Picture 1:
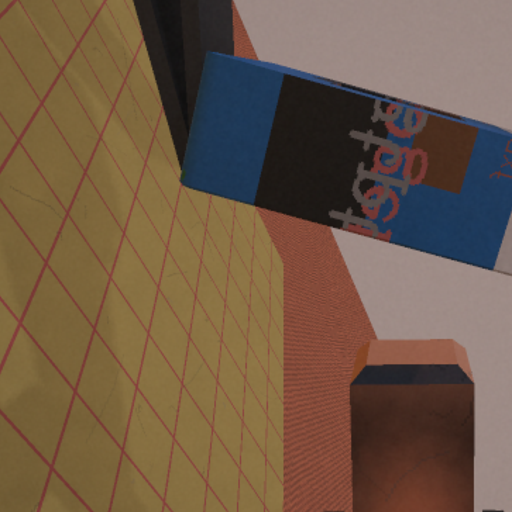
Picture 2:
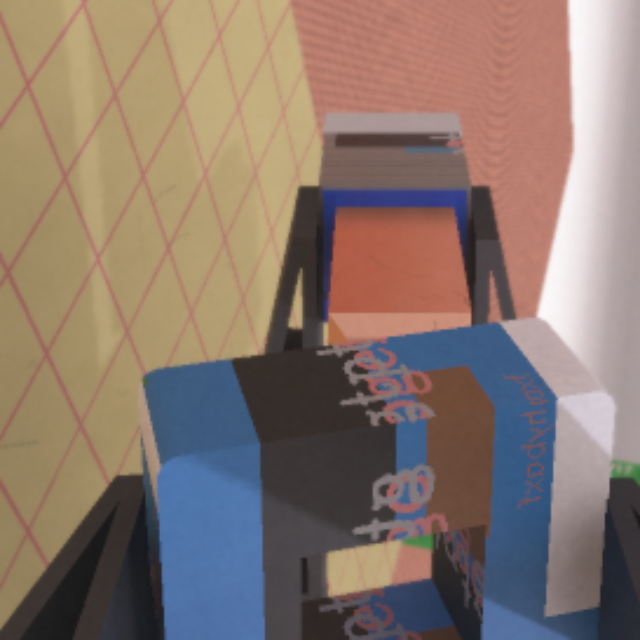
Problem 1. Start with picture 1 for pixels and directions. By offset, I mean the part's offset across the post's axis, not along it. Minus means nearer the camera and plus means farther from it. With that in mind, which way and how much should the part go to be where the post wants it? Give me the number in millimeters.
+3.1 mm
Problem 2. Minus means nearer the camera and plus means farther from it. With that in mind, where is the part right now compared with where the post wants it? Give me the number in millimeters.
-3.1 mm
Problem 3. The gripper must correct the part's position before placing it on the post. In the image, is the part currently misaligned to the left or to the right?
To the left
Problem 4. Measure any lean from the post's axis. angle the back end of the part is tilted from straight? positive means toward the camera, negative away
+3°
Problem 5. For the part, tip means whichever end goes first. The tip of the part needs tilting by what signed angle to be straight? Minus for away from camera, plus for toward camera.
+3°
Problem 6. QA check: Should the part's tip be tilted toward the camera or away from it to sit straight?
The tip should be tilted 3° toward the camera.
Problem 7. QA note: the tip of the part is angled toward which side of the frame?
Left
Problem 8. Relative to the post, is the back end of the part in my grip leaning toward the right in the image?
Yes
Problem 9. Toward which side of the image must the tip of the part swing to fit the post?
Right
